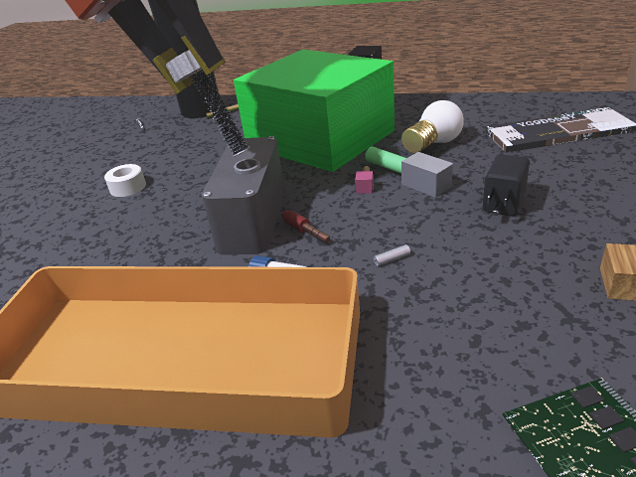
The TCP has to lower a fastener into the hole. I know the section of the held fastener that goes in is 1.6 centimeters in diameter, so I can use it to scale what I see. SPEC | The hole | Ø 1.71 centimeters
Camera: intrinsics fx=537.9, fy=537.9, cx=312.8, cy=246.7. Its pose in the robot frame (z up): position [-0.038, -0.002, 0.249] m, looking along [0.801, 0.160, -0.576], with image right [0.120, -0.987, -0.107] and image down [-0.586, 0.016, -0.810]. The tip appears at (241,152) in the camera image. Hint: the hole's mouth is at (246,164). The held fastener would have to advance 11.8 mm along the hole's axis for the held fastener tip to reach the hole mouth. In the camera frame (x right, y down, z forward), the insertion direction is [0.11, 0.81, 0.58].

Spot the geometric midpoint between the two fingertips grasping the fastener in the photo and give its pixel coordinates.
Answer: (200,78)

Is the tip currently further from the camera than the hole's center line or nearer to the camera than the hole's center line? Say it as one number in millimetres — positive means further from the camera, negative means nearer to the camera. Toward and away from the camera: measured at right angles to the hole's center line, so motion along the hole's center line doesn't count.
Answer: -1

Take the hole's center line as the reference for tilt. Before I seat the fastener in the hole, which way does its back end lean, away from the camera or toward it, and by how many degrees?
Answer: Away from the camera, by 19 degrees.

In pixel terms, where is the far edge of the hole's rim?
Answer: (245,159)

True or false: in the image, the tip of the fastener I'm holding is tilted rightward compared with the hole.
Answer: True

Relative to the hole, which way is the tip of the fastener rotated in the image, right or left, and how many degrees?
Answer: Right, 17 degrees

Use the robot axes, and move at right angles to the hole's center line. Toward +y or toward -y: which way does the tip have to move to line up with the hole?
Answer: -y

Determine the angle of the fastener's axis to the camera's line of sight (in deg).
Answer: 85 deg

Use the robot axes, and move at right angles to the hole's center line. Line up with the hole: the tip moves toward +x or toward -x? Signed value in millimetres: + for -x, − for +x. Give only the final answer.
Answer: -2

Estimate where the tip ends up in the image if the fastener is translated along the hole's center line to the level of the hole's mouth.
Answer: (244,165)

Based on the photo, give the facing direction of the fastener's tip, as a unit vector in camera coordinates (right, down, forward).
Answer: [0.45, 0.85, 0.29]

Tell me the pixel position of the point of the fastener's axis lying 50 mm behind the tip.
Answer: (210,94)

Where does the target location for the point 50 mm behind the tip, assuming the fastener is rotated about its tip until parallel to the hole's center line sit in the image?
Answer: (229,91)

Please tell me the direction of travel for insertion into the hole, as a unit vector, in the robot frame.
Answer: [0.00, 0.00, -1.00]

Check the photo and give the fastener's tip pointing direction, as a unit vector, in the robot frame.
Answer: [-0.21, -0.38, -0.90]
